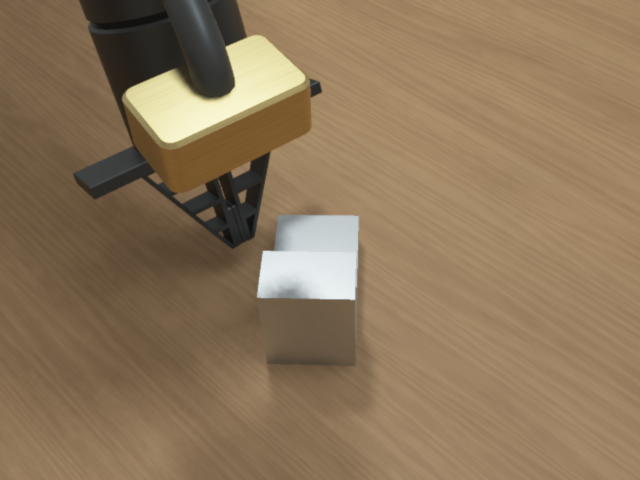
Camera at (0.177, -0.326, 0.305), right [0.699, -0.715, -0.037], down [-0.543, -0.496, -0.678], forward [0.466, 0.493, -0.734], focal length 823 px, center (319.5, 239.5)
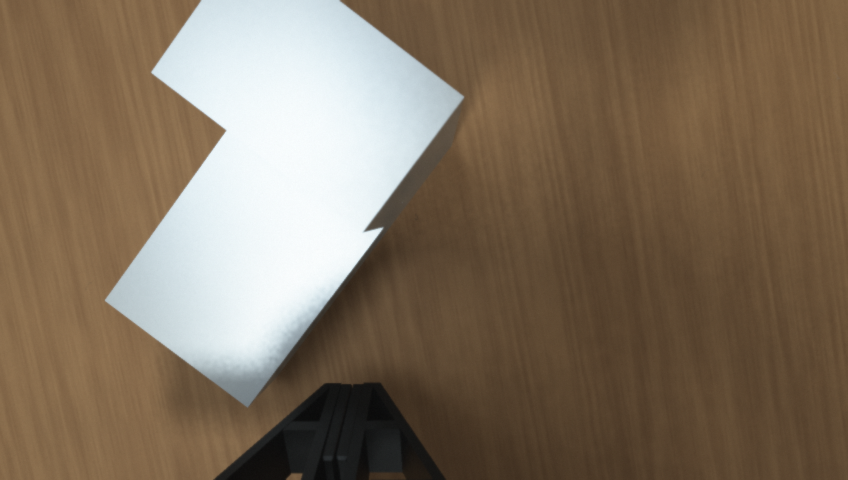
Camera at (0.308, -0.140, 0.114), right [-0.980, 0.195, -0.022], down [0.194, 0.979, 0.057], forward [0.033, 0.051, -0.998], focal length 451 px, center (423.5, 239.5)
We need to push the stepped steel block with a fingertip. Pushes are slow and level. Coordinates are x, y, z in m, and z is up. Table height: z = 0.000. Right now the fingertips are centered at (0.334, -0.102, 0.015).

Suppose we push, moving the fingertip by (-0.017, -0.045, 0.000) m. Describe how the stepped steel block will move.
It slides, and turns counterclockwise by about 10° (seen from above).
